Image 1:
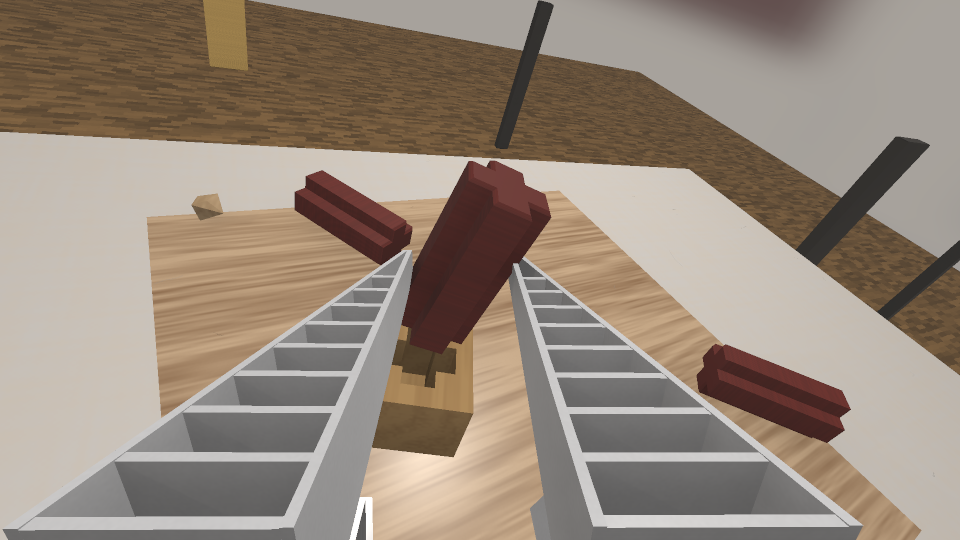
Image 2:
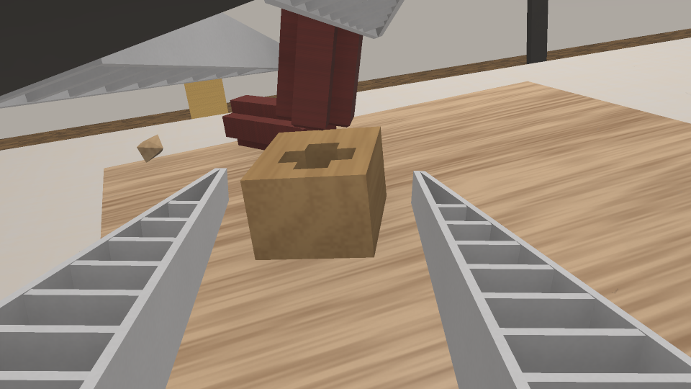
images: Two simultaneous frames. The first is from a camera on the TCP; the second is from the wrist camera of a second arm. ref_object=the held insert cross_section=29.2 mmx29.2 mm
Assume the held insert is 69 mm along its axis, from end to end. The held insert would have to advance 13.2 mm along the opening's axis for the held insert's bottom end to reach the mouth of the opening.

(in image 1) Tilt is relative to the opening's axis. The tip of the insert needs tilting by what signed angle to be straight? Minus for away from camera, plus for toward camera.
-1.8°
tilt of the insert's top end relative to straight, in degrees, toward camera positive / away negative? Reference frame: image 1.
-1.8°
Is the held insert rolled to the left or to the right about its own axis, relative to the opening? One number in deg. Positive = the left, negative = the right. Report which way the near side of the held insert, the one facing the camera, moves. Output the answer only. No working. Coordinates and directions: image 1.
0.0
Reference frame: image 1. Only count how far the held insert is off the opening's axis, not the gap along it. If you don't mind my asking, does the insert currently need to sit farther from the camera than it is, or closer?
closer
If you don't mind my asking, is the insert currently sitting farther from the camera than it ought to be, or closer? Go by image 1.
farther
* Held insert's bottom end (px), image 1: (427, 323)
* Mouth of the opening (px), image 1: (420, 355)
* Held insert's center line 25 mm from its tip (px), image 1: (453, 280)
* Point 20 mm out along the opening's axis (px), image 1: (430, 322)
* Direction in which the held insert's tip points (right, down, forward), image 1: [-0.45, 0.70, 0.56]
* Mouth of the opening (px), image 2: (317, 155)
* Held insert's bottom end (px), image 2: (315, 118)
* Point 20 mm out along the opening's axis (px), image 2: (310, 106)
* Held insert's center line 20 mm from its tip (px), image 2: (319, 68)
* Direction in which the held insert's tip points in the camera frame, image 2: [-0.10, 0.91, 0.41]
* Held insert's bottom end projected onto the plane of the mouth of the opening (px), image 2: (319, 150)
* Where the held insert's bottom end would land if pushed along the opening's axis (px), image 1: (421, 344)
